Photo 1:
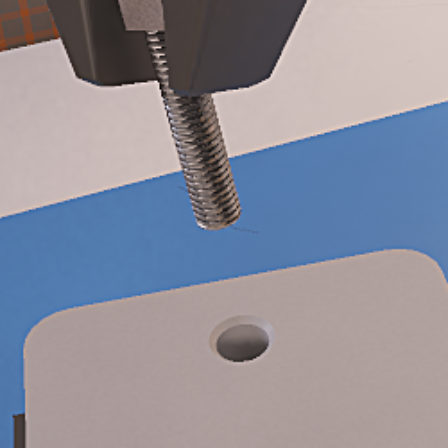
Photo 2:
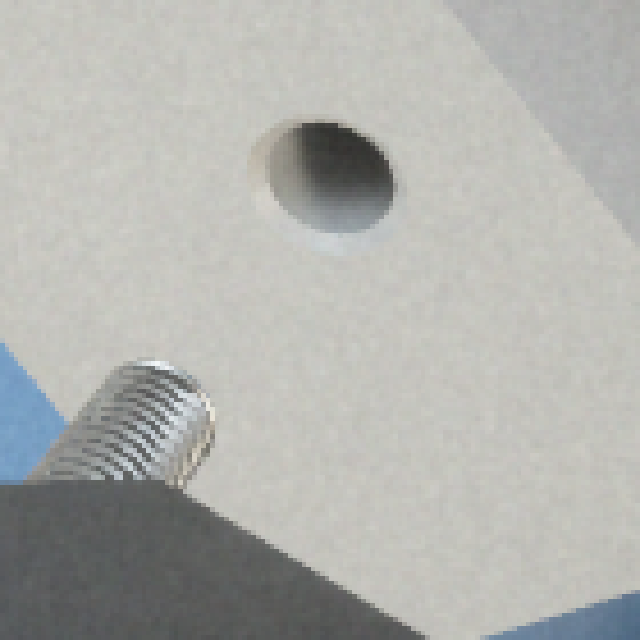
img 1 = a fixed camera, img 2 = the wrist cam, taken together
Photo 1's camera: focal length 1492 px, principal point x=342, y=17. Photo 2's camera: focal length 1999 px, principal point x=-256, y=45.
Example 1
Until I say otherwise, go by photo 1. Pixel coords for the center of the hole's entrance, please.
x=242, y=338
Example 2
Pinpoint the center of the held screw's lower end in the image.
x=219, y=217
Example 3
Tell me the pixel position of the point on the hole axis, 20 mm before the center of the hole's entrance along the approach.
x=226, y=222
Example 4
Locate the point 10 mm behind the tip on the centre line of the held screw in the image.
x=201, y=151
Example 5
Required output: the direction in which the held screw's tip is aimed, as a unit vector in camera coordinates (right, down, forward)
[0.18, 0.87, 0.47]
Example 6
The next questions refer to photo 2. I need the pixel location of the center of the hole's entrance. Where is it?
x=325, y=186
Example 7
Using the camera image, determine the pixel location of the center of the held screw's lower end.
x=159, y=411
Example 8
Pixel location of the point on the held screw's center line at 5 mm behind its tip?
x=122, y=462
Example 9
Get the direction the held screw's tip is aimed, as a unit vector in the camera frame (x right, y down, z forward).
[0.51, -0.32, 0.80]
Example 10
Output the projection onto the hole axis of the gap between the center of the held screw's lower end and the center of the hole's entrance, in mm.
22.2 mm
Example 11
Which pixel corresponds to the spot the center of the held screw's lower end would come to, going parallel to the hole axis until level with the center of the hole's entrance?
x=292, y=186
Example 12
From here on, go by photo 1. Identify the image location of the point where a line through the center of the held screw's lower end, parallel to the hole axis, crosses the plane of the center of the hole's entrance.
x=237, y=347
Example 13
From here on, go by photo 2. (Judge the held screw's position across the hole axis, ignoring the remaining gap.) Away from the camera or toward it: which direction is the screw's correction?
Toward the camera.
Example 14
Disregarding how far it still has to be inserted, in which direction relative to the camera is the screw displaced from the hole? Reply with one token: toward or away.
away
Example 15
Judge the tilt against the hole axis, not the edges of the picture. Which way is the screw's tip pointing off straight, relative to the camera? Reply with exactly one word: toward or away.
away
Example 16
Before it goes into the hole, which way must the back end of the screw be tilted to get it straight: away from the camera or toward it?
The back end must be tilted 6° away from the camera.
